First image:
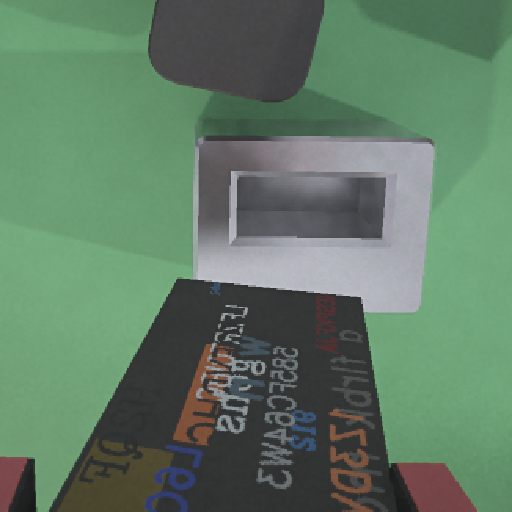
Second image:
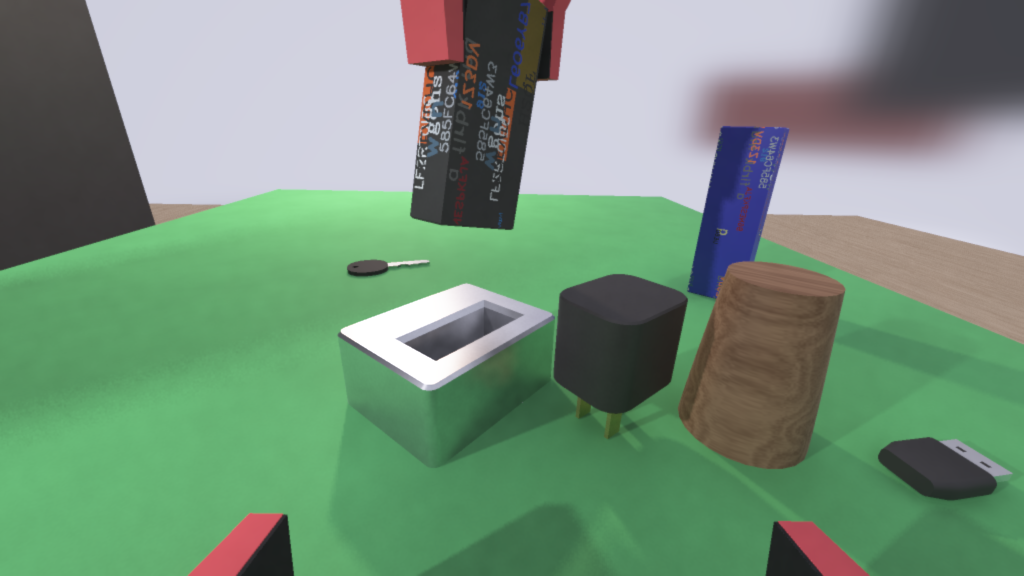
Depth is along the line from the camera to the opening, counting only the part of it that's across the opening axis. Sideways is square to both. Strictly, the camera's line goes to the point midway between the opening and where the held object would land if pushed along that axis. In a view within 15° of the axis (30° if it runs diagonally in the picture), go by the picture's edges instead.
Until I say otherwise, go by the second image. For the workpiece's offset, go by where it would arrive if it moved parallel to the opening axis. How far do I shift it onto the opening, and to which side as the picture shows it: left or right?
1 mm to the left
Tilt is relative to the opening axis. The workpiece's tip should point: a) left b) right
b
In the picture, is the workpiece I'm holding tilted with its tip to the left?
Yes
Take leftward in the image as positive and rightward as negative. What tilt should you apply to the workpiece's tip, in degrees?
-9°
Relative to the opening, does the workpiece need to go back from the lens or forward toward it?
Forward toward the lens, 22 mm.
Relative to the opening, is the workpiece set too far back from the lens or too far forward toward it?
Too far back from the lens, 22 mm.
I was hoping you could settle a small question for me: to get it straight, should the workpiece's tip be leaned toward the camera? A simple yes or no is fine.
No
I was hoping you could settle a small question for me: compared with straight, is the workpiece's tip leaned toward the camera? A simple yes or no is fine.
Yes
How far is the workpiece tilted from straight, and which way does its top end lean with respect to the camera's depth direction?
9 degrees, top end away from the camera
